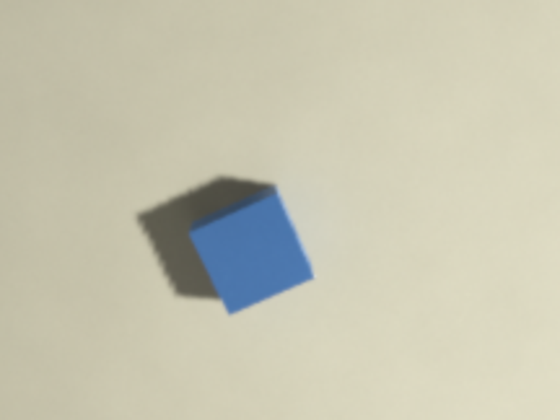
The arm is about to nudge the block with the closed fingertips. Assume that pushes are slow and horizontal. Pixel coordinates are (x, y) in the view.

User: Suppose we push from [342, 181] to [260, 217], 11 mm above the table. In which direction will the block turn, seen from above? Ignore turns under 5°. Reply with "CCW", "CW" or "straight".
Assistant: CCW

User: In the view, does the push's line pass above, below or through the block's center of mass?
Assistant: Above it

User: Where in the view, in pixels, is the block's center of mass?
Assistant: [252, 249]
